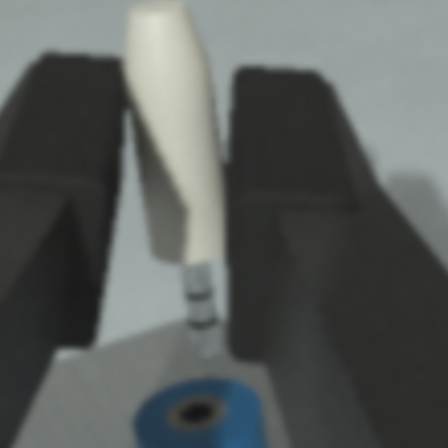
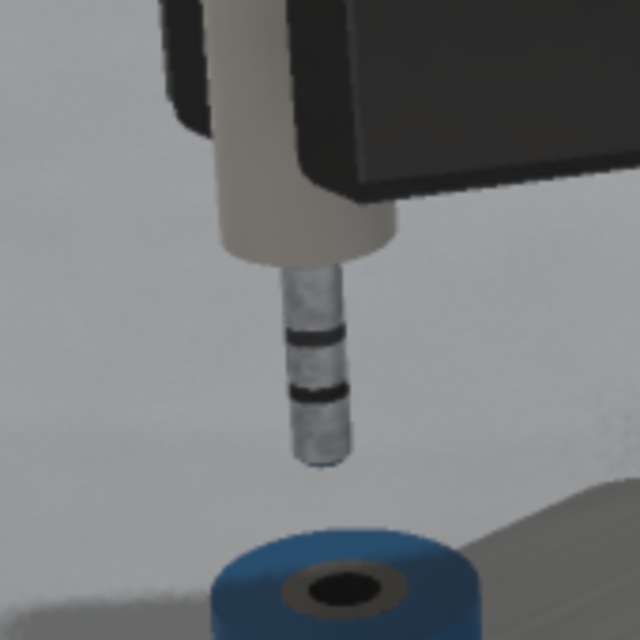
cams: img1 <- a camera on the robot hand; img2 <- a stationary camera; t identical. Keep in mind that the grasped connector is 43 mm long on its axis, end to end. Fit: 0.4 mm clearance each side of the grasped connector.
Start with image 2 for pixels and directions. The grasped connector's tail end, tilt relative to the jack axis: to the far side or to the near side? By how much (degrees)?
1° to the far side
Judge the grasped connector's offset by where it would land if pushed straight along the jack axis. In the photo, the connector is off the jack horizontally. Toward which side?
The left side
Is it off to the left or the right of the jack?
left
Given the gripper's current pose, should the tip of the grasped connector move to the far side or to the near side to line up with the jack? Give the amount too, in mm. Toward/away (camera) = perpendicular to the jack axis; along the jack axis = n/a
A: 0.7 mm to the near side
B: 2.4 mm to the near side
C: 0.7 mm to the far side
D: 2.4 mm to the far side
B
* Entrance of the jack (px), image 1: (196, 413)
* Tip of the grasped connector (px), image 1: (208, 354)
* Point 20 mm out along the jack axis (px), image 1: (169, 259)
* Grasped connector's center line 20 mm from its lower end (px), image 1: (185, 197)
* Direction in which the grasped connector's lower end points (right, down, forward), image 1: [0.14, 0.98, 0.17]
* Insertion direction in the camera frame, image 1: [0.17, 0.97, 0.16]
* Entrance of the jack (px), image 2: (344, 589)
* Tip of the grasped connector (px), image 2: (323, 458)
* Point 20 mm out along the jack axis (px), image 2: (328, 273)
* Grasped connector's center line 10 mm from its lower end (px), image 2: (312, 298)
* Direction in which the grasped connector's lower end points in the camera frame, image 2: [0.06, 0.86, 0.51]
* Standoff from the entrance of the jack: 7.3 mm
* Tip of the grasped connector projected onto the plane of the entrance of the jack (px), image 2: (329, 571)
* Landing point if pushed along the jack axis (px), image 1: (217, 410)
